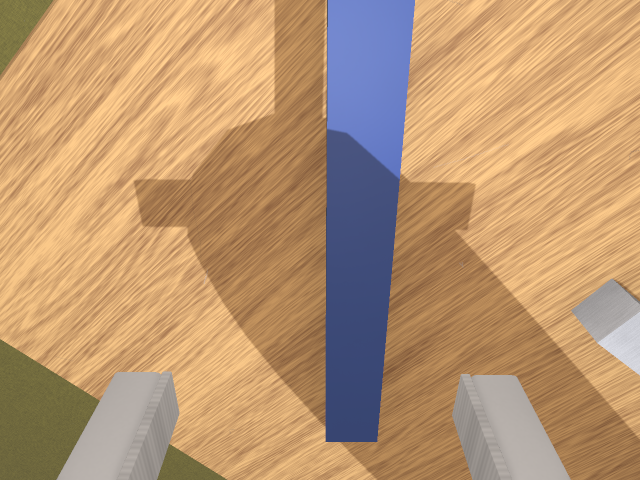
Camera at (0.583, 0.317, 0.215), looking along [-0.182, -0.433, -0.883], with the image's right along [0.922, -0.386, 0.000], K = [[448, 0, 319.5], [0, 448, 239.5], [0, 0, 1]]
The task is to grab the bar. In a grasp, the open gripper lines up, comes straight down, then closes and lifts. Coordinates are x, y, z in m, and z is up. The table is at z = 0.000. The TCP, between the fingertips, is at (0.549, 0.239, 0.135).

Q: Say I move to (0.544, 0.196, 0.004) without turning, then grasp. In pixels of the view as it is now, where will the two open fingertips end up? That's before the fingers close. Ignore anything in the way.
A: (277, 262) and (402, 263)

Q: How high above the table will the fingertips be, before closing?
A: 0.004 m

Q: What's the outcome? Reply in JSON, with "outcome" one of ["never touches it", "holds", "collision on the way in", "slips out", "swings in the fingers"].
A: {"outcome": "holds"}
